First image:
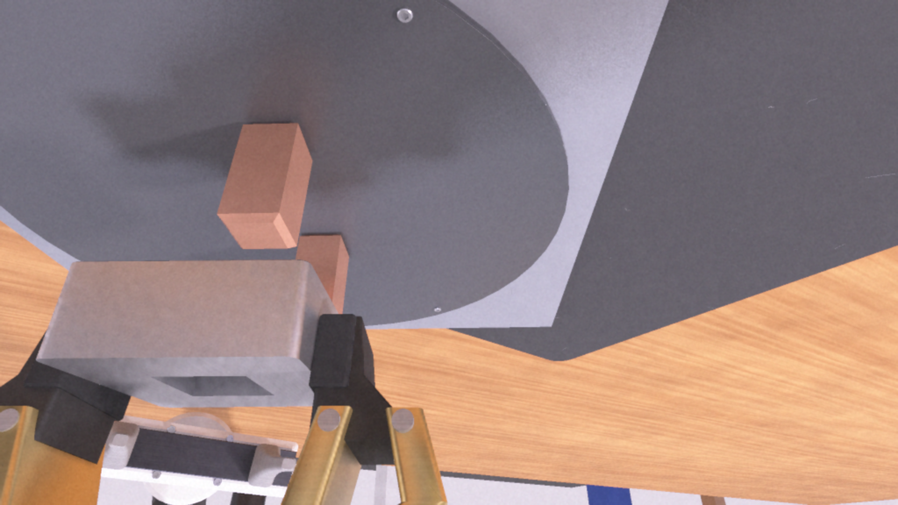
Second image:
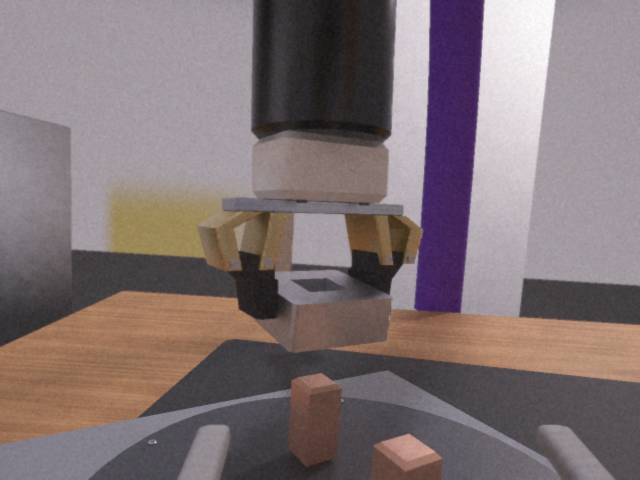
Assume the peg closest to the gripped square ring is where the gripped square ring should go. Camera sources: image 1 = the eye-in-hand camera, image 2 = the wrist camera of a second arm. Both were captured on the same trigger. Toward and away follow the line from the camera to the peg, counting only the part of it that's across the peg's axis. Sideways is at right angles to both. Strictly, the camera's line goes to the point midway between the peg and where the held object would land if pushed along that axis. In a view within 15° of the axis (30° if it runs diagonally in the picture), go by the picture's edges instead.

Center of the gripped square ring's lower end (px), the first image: (233, 304)
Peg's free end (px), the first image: (257, 236)
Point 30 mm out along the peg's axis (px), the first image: (236, 328)
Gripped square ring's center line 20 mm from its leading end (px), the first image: (218, 379)
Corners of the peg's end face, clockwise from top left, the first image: (224, 223), (273, 222), (287, 248), (243, 249)
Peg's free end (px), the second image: (316, 380)
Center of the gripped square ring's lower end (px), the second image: (314, 326)
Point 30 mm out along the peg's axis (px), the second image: (320, 321)
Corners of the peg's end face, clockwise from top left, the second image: (297, 377), (321, 373), (336, 383), (311, 388)
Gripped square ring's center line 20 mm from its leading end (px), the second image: (318, 288)
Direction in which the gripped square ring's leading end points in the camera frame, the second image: [-0.10, 0.98, 0.18]
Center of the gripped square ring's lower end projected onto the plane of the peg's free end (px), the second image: (311, 375)
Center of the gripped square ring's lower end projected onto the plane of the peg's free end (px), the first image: (252, 224)
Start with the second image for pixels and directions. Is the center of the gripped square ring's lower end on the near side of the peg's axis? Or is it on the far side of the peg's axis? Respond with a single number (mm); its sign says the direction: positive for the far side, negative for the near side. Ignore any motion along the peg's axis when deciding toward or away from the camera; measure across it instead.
5.8
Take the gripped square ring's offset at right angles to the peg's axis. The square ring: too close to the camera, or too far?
Too far
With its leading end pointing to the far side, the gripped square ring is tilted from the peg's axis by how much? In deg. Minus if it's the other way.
4
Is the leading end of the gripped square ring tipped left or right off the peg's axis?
Left
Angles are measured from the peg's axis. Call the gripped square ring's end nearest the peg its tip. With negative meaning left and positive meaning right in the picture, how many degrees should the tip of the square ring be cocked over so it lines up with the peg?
2°
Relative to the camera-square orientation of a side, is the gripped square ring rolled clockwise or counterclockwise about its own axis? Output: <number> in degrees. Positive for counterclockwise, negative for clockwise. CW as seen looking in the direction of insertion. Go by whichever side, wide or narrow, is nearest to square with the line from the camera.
31
